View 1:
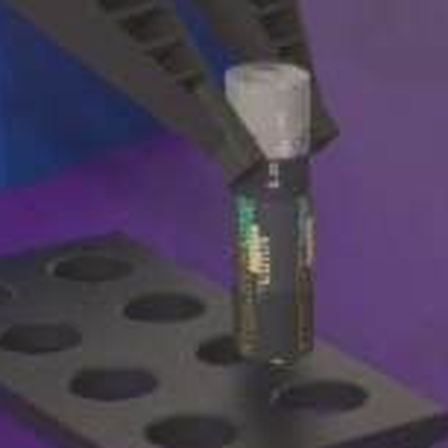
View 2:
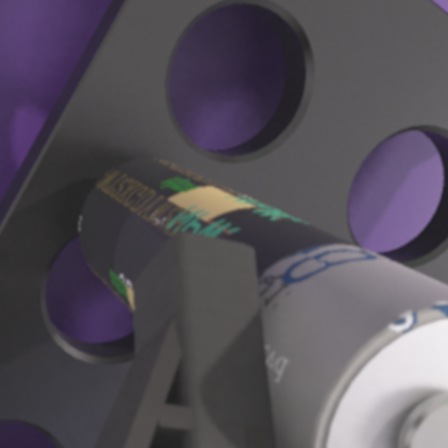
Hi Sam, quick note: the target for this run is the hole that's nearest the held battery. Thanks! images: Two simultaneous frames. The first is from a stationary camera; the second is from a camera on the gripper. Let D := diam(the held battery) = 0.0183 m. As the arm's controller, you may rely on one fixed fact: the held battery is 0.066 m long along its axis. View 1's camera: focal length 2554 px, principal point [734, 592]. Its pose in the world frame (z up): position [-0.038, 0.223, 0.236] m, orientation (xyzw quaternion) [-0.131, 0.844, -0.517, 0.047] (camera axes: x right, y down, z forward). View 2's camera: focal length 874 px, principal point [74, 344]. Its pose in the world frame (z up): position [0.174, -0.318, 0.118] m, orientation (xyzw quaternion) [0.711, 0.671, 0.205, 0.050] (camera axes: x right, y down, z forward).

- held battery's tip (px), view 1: [273, 347]
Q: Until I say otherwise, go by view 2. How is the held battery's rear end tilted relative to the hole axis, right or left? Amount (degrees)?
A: 0°
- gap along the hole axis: 3.4 mm
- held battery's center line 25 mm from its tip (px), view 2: [213, 275]
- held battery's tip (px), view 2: [143, 226]
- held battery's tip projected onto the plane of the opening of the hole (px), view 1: [273, 361]
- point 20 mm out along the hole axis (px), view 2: [159, 342]
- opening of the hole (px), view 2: [115, 294]
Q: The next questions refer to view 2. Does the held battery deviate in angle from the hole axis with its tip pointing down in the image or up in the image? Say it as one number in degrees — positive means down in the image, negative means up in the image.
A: 1
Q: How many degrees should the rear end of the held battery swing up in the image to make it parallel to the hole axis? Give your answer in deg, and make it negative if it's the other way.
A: -1
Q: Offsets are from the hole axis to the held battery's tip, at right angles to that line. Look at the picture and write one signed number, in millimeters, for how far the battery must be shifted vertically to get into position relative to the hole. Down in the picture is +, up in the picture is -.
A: +10.4 mm
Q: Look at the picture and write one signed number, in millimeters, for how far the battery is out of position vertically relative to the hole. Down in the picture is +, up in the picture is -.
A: -10.4 mm
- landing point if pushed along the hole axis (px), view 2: [136, 221]
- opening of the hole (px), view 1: [238, 350]
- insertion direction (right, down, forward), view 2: [-0.23, -0.35, 0.91]
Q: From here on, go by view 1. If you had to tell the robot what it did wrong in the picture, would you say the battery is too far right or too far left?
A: I'd say it's too far right.
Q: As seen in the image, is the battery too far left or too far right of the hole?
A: Too far right
